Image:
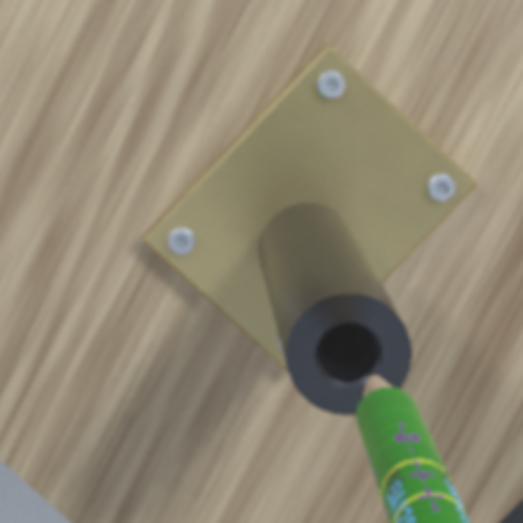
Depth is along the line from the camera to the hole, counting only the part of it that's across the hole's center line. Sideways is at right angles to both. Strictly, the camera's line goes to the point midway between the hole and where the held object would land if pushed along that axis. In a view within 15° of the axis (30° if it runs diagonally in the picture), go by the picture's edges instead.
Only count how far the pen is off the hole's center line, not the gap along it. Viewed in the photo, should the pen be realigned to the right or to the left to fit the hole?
Left
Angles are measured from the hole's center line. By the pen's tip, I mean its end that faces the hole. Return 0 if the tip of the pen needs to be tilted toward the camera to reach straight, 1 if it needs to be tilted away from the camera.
0
